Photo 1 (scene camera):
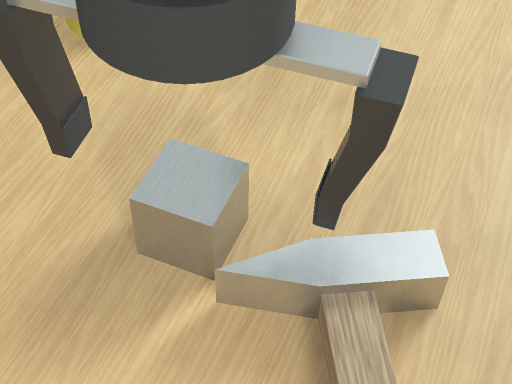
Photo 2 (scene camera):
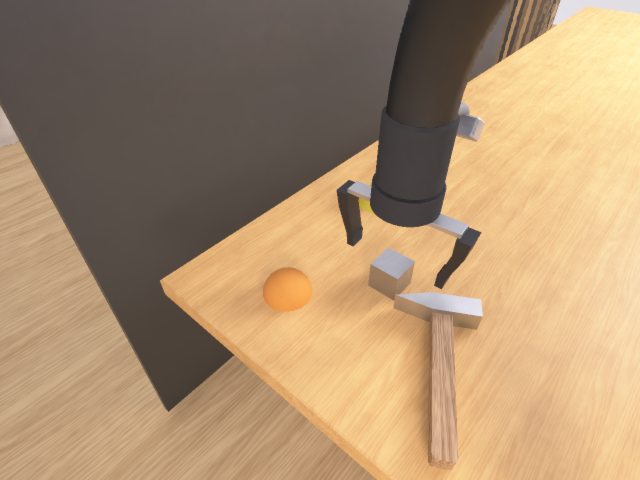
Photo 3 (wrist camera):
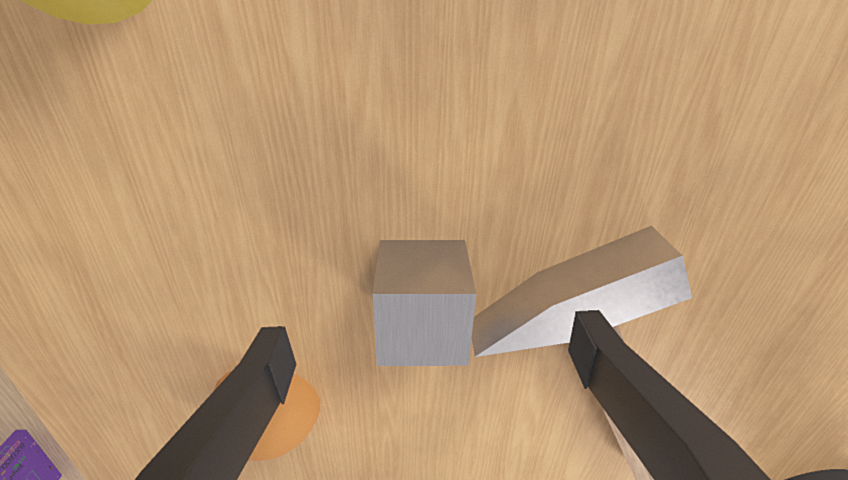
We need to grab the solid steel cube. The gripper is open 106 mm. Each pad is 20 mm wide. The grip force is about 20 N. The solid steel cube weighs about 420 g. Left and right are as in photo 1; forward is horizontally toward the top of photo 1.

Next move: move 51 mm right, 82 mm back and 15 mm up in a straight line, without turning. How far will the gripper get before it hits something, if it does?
All the way
